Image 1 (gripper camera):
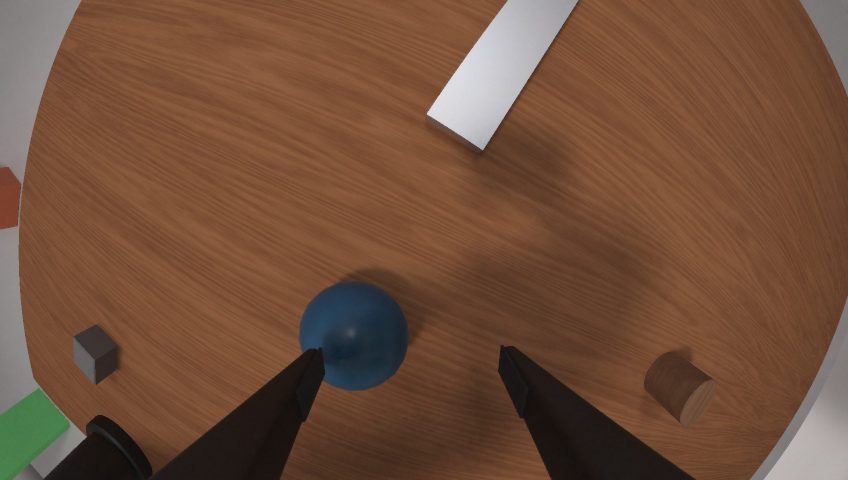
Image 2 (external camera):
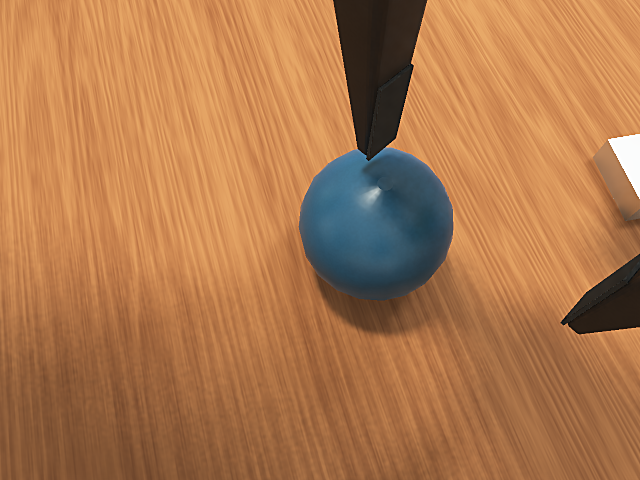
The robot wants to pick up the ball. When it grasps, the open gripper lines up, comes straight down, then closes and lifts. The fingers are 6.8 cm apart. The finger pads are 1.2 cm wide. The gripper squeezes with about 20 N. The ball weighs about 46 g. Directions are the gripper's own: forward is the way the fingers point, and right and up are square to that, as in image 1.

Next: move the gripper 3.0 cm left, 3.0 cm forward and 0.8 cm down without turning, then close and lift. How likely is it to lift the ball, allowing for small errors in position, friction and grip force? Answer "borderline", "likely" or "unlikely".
likely

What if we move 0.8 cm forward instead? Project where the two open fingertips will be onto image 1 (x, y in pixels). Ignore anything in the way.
(328, 351) and (494, 349)

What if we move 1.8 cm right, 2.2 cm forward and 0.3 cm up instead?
(375, 330) and (525, 325)
